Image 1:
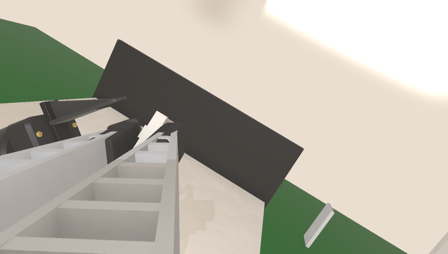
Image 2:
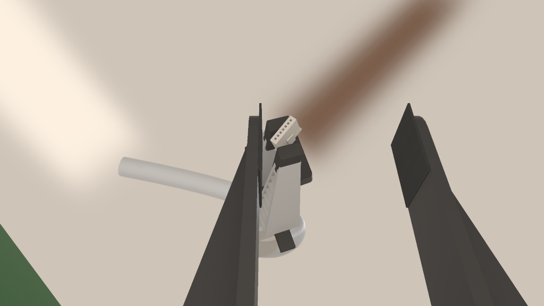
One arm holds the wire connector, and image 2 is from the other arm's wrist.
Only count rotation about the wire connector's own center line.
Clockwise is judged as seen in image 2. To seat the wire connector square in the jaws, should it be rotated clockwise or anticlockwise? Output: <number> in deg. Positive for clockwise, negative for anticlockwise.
30
